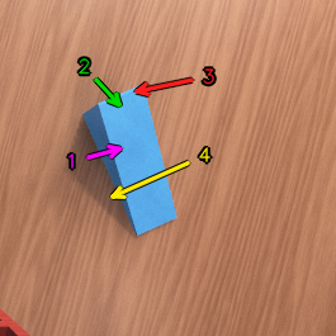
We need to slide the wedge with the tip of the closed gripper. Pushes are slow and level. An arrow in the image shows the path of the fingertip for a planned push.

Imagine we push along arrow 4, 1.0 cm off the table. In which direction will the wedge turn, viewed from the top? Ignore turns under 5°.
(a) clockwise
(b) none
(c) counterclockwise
a
